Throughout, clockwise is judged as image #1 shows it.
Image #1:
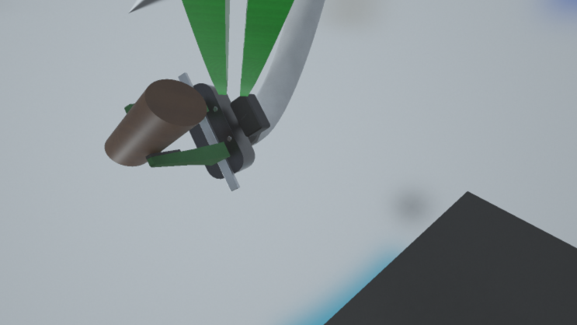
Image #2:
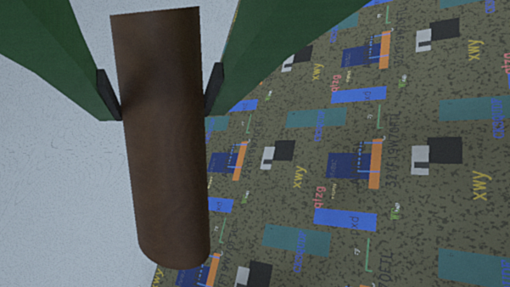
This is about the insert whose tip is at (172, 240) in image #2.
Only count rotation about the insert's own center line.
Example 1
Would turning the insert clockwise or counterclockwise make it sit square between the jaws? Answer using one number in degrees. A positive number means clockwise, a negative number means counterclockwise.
-26

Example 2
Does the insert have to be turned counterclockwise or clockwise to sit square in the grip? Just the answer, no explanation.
Counterclockwise

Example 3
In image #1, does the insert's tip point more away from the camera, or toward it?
Toward
